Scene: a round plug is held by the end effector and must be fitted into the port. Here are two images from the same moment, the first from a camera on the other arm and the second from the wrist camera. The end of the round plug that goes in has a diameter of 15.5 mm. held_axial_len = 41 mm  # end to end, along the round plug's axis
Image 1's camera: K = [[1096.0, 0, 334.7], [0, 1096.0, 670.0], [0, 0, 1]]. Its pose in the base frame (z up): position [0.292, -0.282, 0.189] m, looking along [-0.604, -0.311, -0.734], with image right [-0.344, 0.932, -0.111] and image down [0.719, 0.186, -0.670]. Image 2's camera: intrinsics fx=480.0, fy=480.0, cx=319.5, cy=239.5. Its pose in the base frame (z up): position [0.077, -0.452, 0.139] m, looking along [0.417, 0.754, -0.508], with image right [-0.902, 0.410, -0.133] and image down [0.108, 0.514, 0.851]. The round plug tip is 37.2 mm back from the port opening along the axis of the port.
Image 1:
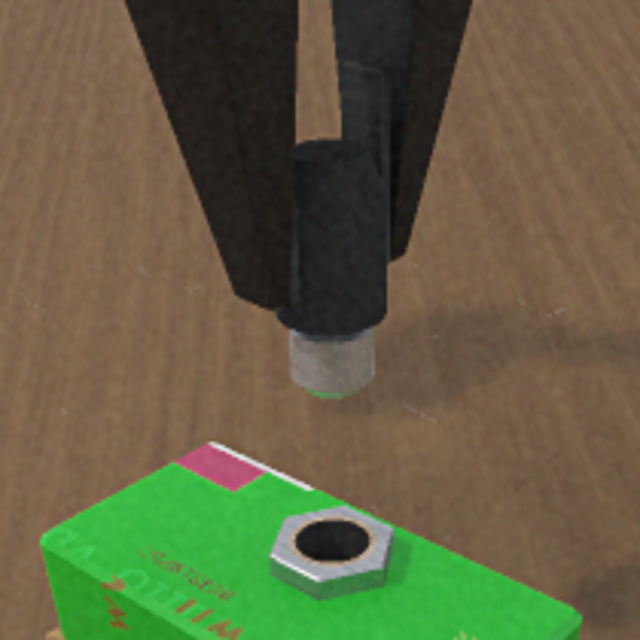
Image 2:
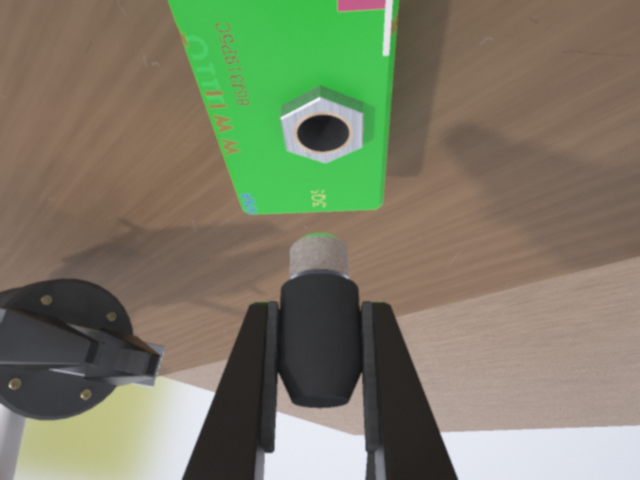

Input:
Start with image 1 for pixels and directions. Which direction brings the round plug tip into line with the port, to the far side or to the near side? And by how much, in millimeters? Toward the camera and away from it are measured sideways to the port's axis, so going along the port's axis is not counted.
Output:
far side, 2.7 mm

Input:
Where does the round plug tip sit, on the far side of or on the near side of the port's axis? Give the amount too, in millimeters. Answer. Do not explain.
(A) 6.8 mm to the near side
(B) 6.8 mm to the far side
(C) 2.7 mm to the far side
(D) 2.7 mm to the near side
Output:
D
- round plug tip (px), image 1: (332, 384)
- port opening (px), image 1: (332, 540)
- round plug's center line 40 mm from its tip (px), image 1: (327, 157)
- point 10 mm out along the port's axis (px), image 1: (331, 500)
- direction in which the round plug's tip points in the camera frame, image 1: [0.02, 0.75, 0.66]
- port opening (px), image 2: (323, 133)
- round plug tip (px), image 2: (319, 243)
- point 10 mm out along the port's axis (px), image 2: (323, 159)
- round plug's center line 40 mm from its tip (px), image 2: (320, 396)
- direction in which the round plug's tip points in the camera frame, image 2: [-0.01, -0.85, 0.52]
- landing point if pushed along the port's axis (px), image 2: (319, 139)
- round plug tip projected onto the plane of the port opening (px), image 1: (337, 548)

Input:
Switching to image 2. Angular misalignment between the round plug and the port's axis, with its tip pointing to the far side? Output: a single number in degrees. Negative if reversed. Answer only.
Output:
0

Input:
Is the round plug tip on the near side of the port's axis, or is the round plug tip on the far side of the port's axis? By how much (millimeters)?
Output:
far side, 2.6 mm

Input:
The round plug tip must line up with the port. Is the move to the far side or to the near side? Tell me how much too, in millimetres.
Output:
near side, 2.6 mm
